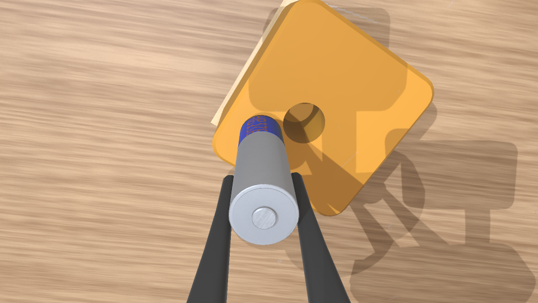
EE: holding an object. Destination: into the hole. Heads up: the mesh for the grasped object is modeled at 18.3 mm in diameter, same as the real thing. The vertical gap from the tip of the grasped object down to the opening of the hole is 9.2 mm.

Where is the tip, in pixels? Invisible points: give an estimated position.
[260, 135]
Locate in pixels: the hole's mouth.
[304, 123]
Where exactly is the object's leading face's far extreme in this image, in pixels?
[265, 154]
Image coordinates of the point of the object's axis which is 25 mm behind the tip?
[261, 157]
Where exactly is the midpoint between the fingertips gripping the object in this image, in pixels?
[262, 177]
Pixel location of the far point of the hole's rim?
[308, 142]
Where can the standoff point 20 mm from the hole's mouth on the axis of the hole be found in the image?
[310, 137]
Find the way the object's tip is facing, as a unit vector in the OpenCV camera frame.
[-0.03, -0.37, 0.93]
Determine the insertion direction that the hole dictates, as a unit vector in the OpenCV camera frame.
[-0.03, -0.37, 0.93]
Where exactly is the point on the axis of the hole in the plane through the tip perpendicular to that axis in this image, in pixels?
[306, 129]
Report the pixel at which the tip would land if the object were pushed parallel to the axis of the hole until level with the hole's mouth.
[260, 128]
